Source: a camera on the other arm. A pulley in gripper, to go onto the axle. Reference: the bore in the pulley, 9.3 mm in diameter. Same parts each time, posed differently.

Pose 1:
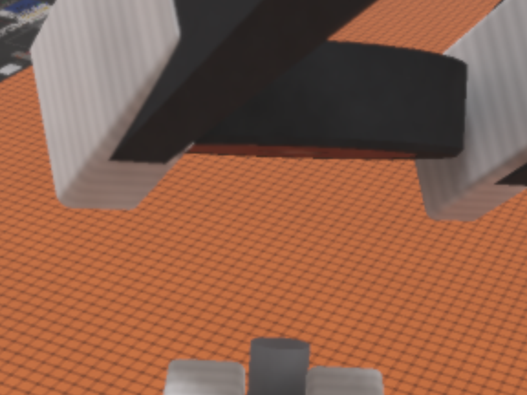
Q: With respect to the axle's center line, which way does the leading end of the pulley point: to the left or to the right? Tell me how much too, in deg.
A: Right, 4°

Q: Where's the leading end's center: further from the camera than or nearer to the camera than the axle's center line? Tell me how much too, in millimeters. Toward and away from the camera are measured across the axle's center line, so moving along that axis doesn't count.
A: Further, 1.4 mm

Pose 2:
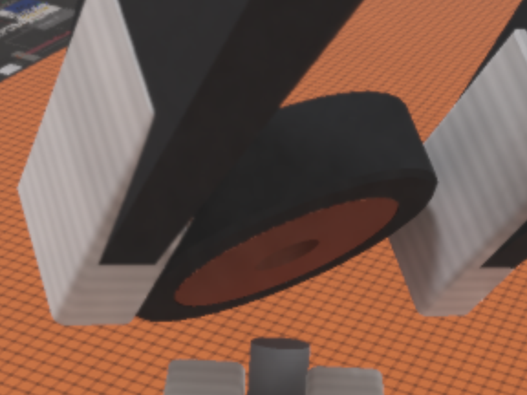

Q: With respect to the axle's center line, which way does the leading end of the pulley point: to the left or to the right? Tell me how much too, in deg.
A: Right, 27°

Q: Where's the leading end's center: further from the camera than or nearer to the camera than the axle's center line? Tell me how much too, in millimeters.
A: Nearer, 0.1 mm

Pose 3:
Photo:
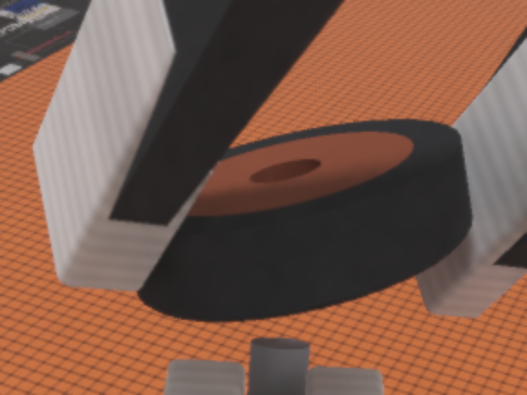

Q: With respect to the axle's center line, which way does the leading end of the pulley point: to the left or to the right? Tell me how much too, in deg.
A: Right, 17°

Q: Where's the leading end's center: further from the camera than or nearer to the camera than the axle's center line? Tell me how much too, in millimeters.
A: Nearer, 3.6 mm

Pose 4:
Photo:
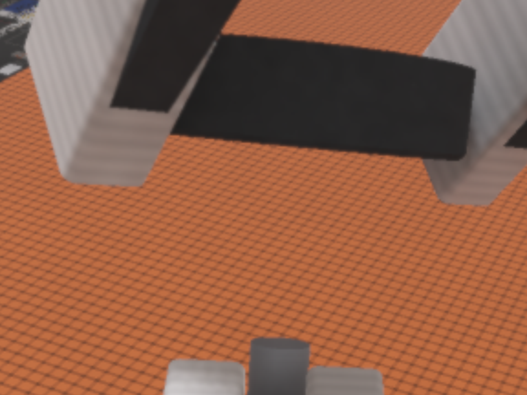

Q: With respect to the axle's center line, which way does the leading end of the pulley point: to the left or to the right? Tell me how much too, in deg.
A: 0°

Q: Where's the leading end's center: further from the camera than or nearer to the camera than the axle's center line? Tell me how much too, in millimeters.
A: 0.0 mm

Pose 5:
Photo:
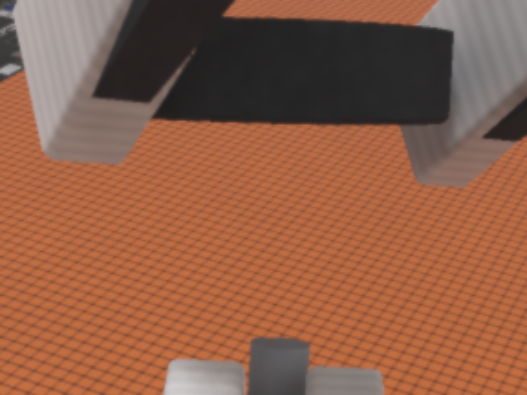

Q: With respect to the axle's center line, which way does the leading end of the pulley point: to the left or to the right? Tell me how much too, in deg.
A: Right, 4°

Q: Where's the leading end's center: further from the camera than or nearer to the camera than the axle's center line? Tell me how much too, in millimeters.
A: Further, 3.4 mm

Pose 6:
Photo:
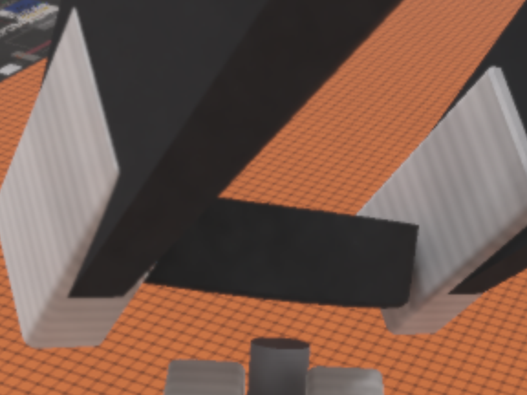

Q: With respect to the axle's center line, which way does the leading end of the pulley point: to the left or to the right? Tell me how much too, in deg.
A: Left, 2°

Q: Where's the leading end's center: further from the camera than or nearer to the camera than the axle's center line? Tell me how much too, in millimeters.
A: Further, 2.2 mm

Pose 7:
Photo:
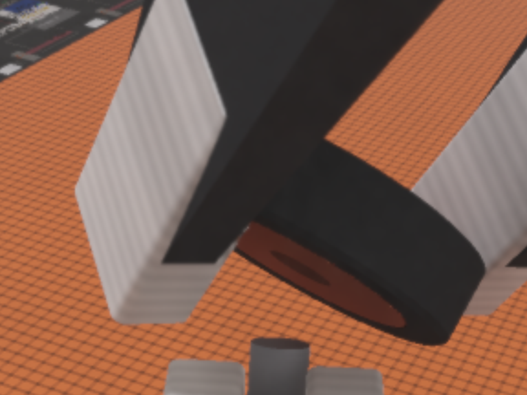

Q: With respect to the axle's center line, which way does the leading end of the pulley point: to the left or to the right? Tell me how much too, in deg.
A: Left, 24°

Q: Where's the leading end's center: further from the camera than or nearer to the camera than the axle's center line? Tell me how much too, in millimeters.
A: Nearer, 0.3 mm

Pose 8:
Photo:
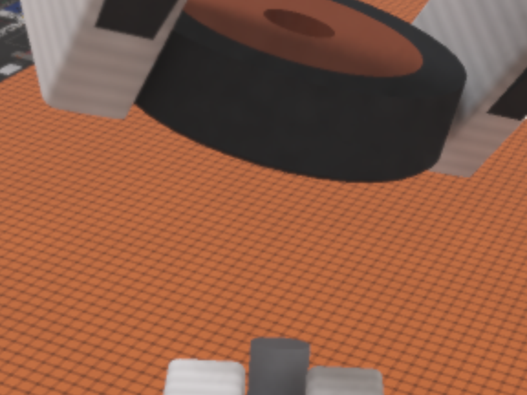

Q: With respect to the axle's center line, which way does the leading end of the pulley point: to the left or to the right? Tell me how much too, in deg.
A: Left, 10°

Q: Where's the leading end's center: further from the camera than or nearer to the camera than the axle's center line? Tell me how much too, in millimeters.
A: Further, 3.9 mm
